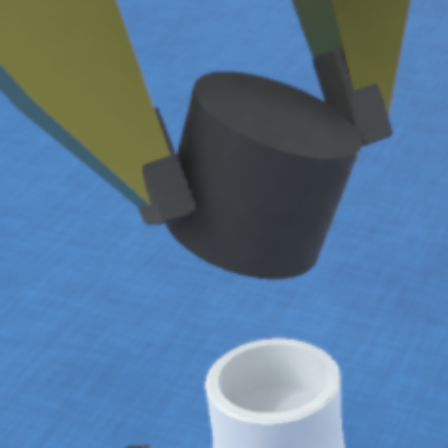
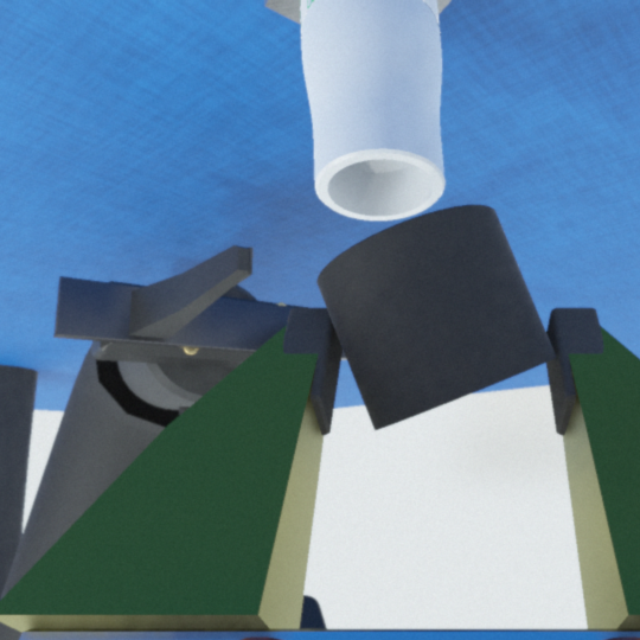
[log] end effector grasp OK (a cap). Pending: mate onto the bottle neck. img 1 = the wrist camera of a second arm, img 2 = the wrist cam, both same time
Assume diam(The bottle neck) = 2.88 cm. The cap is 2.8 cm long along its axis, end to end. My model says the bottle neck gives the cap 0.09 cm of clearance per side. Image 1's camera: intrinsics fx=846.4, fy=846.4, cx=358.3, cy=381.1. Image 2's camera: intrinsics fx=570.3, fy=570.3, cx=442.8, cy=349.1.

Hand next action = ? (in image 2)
Swing the cap's back end 17.7 degrees to the left and 10.0 degrees nearer to the camera, pivoting on its leading end. Shift the cap 4 mm to the left and 20 mm further from the camera. Then slide it straight on.
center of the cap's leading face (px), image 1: (242, 232)
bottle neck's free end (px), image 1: (273, 377)
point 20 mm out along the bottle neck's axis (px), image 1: (266, 298)
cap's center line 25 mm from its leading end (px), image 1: (276, 125)
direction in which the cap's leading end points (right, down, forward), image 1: [-0.35, 0.74, 0.58]
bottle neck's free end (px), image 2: (381, 190)
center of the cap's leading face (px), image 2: (407, 250)
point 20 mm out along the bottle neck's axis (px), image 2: (386, 273)
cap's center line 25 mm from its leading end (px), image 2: (459, 379)
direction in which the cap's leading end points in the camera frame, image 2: [-0.37, -0.93, 0.07]
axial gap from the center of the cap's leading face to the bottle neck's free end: 24 mm
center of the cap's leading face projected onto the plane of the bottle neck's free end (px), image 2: (398, 133)
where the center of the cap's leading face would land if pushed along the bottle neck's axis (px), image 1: (251, 325)
